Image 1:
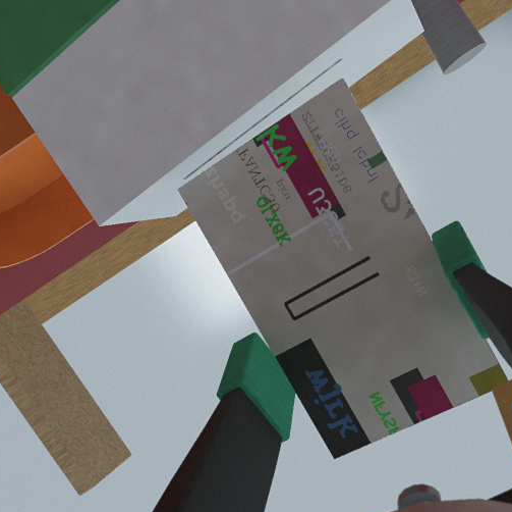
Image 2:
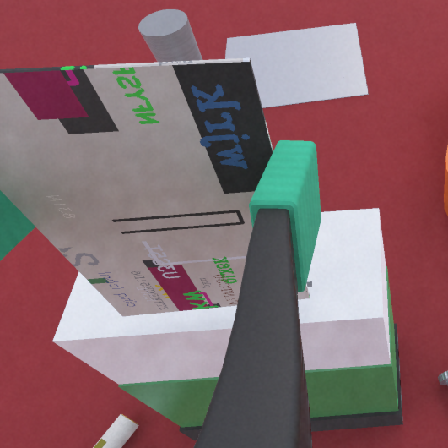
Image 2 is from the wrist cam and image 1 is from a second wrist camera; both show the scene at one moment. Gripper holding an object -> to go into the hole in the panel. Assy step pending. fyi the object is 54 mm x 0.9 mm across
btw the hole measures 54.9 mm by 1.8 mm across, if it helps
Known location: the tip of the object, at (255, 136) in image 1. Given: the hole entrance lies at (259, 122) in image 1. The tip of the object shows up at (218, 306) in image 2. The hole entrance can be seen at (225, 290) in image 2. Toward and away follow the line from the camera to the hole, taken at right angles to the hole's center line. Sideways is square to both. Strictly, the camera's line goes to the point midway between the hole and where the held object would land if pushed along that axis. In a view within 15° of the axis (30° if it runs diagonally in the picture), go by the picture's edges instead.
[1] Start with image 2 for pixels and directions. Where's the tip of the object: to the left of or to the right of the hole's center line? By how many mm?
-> 4.2 mm left

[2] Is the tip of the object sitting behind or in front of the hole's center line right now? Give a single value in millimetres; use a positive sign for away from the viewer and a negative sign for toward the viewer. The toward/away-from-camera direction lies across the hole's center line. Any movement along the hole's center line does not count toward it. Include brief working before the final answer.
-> Image 2: tip at (218, 306), hole at (225, 290)
Image 1: tip at (255, 136), hole at (259, 122)
Let g be the gap along the axis, d the offset away from image 2's camera, and s the offset to the right in image 2
s ≈ -4.2 mm
In image 2 it looks -2.9 mm out along the axis: 0.57 g + 0.82 d + 0.02 s = -2.9
In image 1 it looks 2.5 mm out along the axis: 0.96 g + 0.16 d + 0.21 s = 2.5
Solving: g = 4.6 mm, d = -6.7 mm
Answer: -6.7

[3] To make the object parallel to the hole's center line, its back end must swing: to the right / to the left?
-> Left

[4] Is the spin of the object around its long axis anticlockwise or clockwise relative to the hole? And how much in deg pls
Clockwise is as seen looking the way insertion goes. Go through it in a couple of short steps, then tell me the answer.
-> Across its tip, its midline runs from (128, 315) to (305, 298)
Matched to the hole, that would run from (129, 310) to (305, 302)
So it's rolled about 4° anticlockwise
Answer: 4° anticlockwise

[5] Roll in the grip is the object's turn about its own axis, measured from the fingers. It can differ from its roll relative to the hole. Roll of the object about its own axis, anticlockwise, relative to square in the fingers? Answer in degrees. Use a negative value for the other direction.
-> 8
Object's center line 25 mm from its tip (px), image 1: (304, 222)
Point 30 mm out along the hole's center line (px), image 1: (320, 216)
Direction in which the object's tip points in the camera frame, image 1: [-0.49, -0.87, -0.08]
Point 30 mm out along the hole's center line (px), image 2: (189, 237)
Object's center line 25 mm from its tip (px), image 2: (192, 263)
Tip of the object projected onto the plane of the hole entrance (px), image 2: (223, 313)
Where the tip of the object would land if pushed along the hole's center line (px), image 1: (245, 120)

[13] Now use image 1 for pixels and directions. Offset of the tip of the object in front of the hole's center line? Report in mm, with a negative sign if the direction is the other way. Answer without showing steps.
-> 7.4

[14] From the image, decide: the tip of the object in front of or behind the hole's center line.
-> In front
